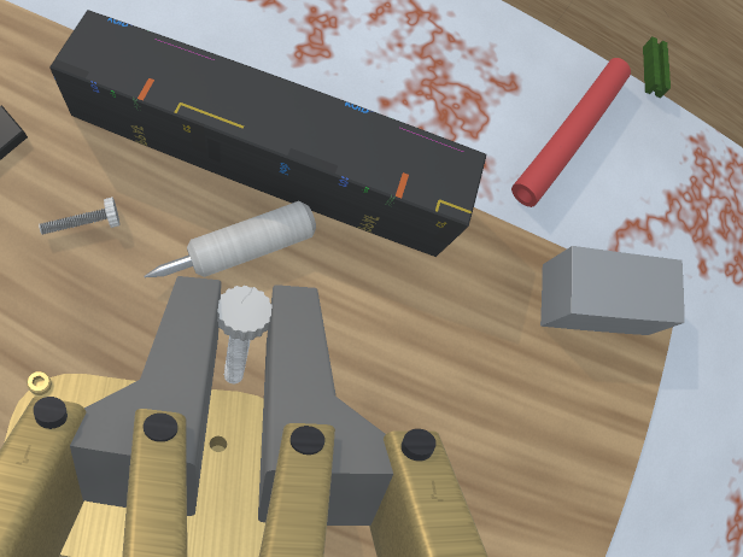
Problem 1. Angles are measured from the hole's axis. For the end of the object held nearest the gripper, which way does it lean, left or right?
right
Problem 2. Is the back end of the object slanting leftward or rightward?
It slants rightward.
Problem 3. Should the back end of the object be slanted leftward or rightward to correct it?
It should be slanted leftward.
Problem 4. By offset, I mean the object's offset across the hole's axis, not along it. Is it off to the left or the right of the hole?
right
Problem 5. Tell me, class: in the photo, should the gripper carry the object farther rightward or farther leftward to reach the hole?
It should carry it farther leftward.
